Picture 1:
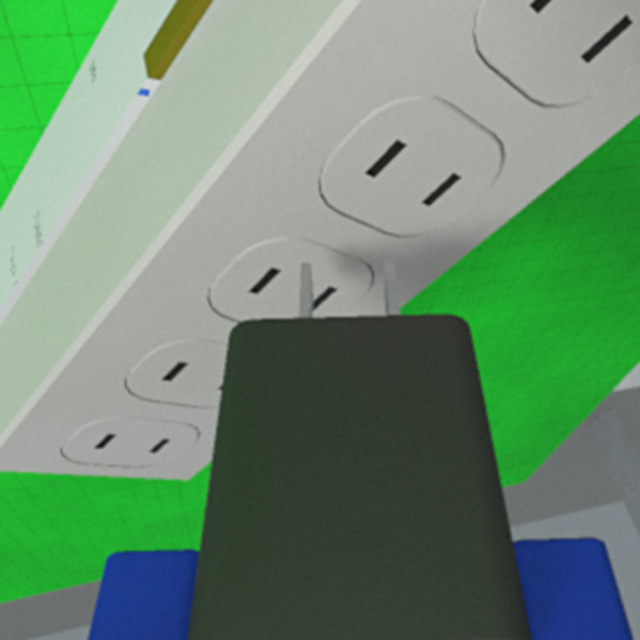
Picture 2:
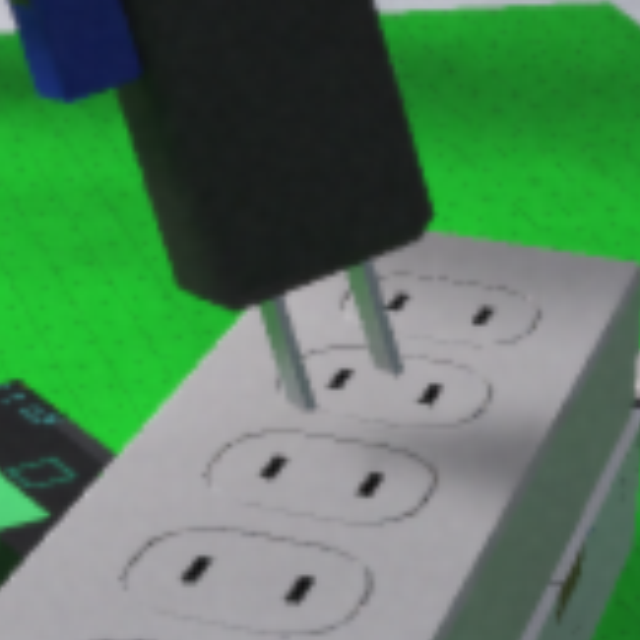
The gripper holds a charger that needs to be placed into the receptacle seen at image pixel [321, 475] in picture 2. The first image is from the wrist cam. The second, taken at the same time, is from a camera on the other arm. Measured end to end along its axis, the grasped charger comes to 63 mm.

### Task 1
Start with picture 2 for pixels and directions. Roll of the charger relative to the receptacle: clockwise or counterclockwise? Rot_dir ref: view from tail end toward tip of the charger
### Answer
Counterclockwise
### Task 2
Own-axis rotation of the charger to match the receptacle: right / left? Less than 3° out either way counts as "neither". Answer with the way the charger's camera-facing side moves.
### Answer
Left
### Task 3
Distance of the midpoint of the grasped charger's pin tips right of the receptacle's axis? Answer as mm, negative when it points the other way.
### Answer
+2.6
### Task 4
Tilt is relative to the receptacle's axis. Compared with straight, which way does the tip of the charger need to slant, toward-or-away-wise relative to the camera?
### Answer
Away from the camera
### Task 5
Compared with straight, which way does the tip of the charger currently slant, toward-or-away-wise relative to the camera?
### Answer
Toward the camera
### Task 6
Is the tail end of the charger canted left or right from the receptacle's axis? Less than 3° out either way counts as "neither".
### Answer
Left
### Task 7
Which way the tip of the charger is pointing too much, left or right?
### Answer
It points too much to the right.
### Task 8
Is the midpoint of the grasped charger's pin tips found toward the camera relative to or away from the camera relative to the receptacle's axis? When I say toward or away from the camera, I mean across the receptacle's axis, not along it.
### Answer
Away
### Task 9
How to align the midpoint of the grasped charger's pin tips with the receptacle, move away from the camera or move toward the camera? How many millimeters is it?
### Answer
12.2 mm toward
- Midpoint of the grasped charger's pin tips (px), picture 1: (348, 276)
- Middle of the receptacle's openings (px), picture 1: (294, 290)
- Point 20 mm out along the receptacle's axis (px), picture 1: (323, 391)
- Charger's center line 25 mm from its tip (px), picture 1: (351, 398)
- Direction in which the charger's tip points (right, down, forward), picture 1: [-0.02, -0.75, 0.66]
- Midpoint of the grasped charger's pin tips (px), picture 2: (346, 389)
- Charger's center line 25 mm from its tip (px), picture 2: (292, 207)
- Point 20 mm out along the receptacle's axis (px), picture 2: (329, 329)
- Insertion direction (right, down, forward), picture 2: [-0.04, 0.91, 0.42]
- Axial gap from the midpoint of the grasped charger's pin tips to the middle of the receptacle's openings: 6.6 mm
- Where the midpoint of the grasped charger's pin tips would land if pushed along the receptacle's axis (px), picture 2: (344, 435)
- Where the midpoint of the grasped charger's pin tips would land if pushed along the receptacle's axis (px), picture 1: (337, 244)
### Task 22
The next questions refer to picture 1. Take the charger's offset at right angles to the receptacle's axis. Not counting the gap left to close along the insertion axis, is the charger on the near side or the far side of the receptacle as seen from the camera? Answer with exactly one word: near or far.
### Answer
near
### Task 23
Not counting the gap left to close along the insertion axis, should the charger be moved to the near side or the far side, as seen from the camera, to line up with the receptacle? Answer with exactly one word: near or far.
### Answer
far
